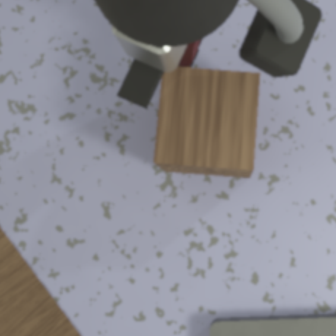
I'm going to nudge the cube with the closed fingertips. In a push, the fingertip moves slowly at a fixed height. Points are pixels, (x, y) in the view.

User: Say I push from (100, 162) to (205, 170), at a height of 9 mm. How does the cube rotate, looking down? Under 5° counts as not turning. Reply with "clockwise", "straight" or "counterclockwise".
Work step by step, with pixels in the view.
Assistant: In the view, it goes mostly right.
The center of mass is at (209, 126). Projected to the push's height, it's at (210, 131).
The push's line passes below the center of mass.
Pushing right, below the center of mass, turns it counterclockwise.
Answer: counterclockwise
